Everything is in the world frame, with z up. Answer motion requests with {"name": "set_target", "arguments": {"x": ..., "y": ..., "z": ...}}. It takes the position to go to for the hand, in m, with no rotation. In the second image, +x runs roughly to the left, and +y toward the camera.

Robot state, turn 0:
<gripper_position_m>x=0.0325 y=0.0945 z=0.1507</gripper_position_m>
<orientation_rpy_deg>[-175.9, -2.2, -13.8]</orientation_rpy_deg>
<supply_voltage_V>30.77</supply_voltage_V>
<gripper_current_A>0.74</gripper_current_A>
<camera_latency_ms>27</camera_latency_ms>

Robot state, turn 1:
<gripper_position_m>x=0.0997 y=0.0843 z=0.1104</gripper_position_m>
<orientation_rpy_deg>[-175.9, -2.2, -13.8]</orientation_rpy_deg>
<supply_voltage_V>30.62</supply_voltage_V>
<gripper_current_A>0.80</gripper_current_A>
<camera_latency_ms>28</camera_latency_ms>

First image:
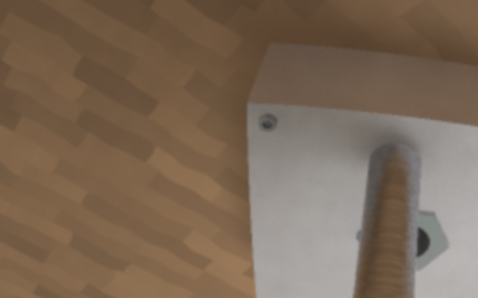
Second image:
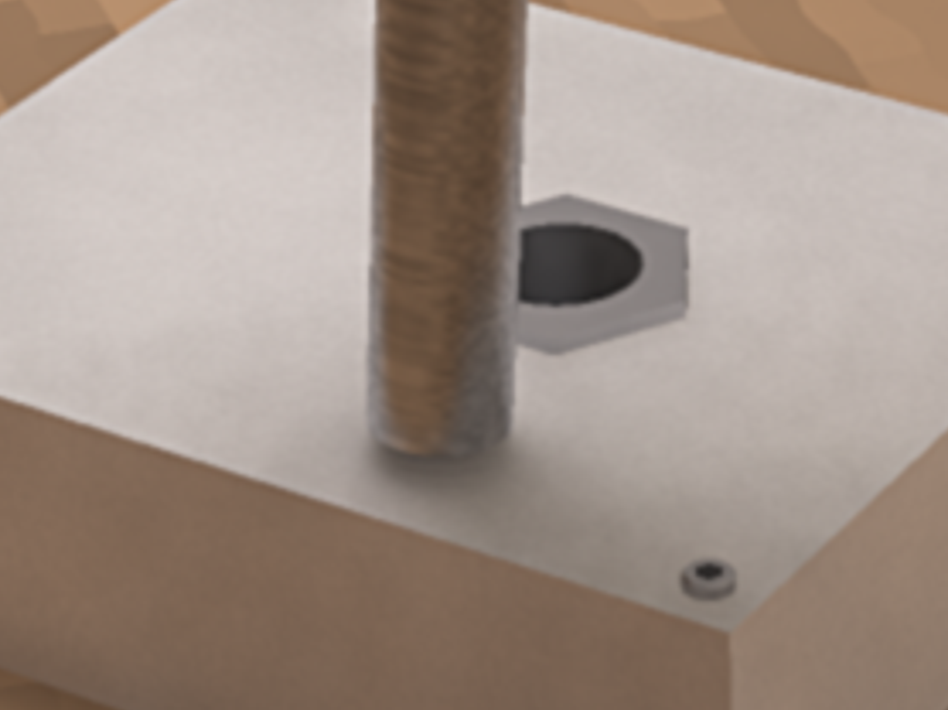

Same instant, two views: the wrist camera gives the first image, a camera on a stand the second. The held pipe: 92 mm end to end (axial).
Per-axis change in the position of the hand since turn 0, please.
x=0.0672 y=-0.0102 z=-0.0403

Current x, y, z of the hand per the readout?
x=0.0997 y=0.0843 z=0.1104

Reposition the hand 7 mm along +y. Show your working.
Now at x=0.0997 y=0.0843 z=0.1104
Move by x=0.0000 y=0.0070 z=0.0000
x: 0.0997 + 0.0000 = 0.0997
y: 0.0843 + 0.0070 = 0.0913
z: 0.1104 + 0.0000 = 0.1104
Answer: {"name": "set_target", "arguments": {"x": 0.0997, "y": 0.0913, "z": 0.1104}}

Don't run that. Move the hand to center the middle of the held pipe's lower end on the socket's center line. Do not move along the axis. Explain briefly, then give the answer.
Now at x=0.0997 y=0.0843 z=0.1104
Move by x=-0.0080 y=-0.0309 z=0.0000
x: 0.0997 - 0.0080 = 0.0917
y: 0.0843 - 0.0309 = 0.0534
z: 0.1104 + 0.0000 = 0.1104
Answer: {"name": "set_target", "arguments": {"x": 0.0917, "y": 0.0534, "z": 0.1104}}
